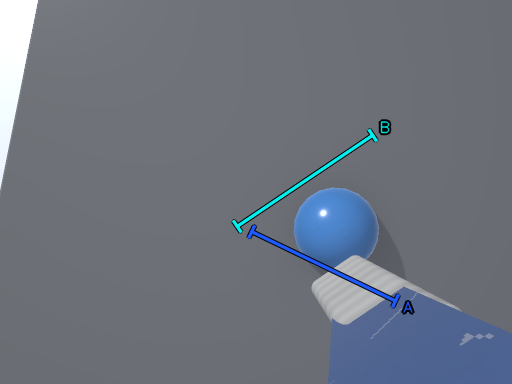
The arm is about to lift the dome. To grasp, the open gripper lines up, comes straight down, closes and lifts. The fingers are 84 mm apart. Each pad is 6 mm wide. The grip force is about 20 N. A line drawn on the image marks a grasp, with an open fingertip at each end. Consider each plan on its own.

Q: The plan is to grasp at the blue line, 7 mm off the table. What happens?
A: A finger catches its edge, and pushes it aside.

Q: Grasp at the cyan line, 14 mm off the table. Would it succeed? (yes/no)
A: no
